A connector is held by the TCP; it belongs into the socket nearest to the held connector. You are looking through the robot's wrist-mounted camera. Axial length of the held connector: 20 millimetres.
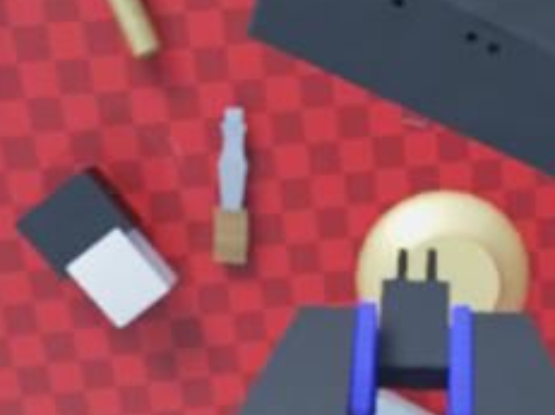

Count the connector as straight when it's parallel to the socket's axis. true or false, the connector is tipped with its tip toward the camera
false
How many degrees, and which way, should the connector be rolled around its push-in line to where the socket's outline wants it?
20° clockwise.
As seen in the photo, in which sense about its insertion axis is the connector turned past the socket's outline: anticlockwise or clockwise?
anticlockwise
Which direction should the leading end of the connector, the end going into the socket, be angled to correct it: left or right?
right
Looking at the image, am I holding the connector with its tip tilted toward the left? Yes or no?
Yes
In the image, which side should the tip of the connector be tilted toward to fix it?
Right
